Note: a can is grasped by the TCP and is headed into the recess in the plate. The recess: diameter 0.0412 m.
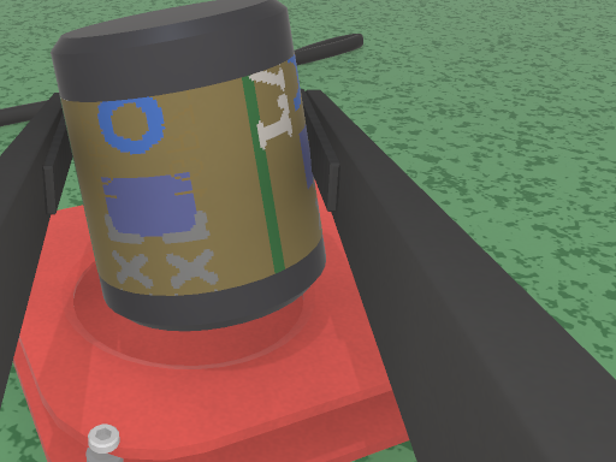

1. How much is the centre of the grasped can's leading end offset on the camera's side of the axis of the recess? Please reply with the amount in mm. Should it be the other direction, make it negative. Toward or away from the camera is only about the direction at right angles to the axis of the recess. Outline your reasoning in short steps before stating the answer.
Lower end at [215, 280], recess at [187, 286]
Gap along the axis ≈ 5.4 mm
Pushed straight in, it lands at [215, 308]
Its miss has a component of 21.9 px towards the camera
Scale that way ≈ 3.28 px/mm
Offset = 21.9 / 3.28 = 6.7 mm
Answer: 6.7

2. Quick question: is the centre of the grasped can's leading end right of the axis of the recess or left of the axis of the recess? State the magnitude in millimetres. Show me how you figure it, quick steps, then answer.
Lower end at [215, 280], recess at [187, 286]
Gap along the axis ≈ 5.4 mm
Pushed straight in, it lands at [215, 308]
Its miss has a component of 27.2 px right
Scale that way ≈ 5.69 px/mm
Offset = 27.2 / 5.69 = 4.8 mm
Answer: Right, 4.8 mm

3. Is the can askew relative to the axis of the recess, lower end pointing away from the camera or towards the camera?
Towards

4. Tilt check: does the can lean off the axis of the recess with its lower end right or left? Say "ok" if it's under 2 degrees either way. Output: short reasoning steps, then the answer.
Lower end at [215, 280]
30 mm back along its center line: [183, 110]
If it were straight, that would be at [216, 115]
The difference has a component of 33.2 px left
At about 6.3 px/mm, that's 33.2 / 6.3 = 5.3 mm
Its rear end leans asin(5.3 / 30) = 10° that way, so its lower end points right
Answer: Right
